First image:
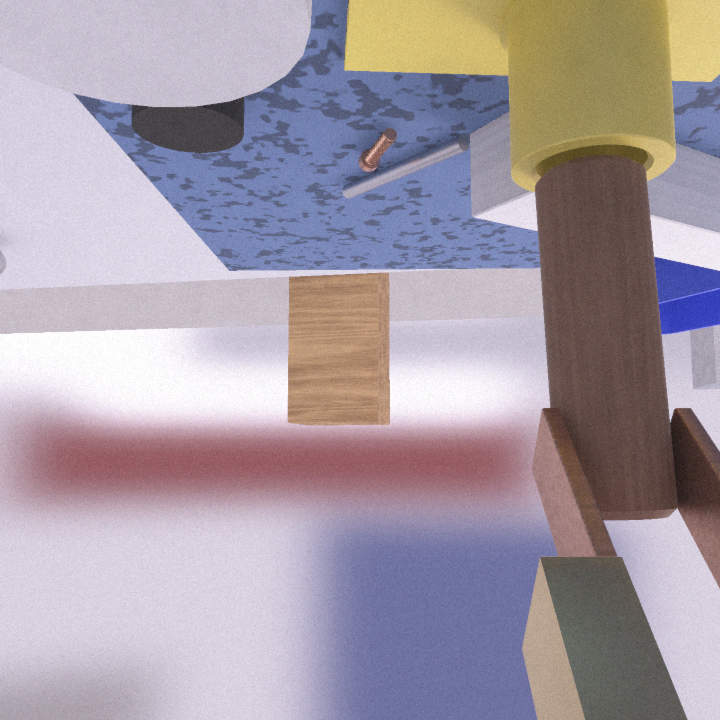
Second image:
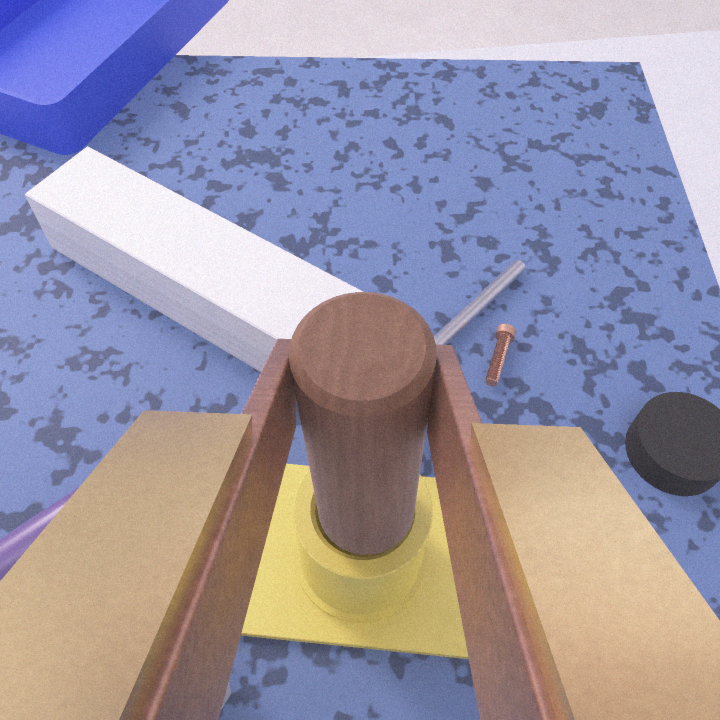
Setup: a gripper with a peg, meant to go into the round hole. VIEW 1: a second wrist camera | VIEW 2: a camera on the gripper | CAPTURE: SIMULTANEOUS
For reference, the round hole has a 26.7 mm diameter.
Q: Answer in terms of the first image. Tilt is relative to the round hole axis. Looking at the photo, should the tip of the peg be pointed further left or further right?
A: It should be pointed further right.

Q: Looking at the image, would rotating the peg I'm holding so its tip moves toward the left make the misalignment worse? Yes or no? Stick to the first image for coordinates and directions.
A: Yes

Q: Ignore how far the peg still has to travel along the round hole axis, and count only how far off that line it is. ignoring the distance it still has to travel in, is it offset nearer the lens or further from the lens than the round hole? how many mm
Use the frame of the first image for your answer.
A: nearer the lens, 1.2 mm

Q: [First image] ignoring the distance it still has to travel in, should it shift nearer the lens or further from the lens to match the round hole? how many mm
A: further from the lens, 1.2 mm
